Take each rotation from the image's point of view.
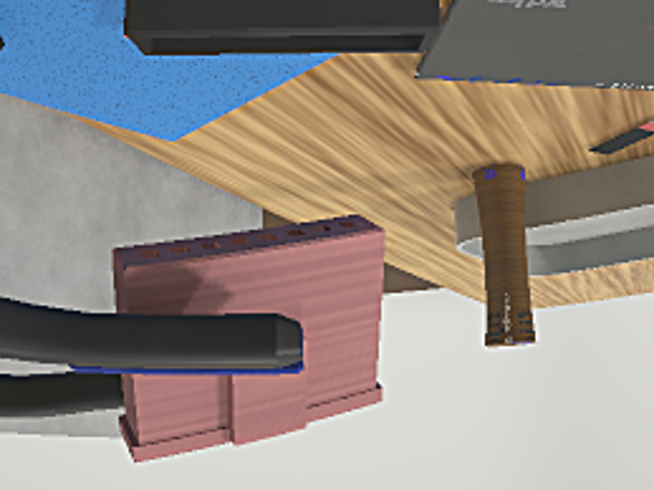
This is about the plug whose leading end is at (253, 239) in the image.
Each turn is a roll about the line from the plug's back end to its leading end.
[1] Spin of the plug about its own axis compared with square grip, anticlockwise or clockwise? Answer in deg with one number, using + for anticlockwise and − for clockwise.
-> +30
